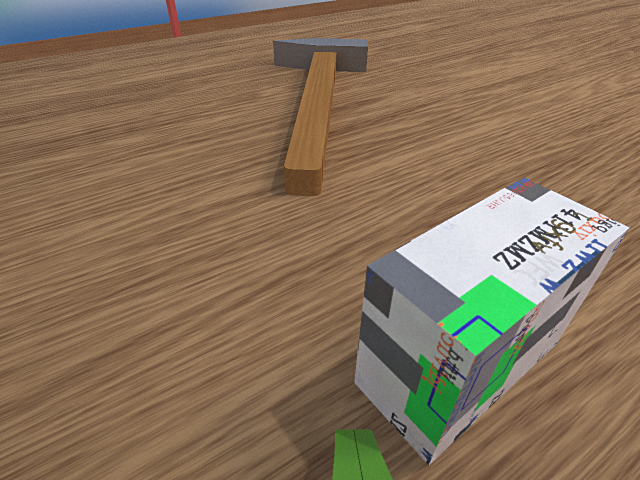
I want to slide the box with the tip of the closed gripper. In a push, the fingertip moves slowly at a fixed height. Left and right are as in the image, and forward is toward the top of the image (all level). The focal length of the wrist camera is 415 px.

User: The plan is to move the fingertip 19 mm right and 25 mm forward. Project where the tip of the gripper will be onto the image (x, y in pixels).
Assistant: [403, 363]

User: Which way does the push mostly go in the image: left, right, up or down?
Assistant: up

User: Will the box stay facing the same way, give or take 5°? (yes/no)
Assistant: no
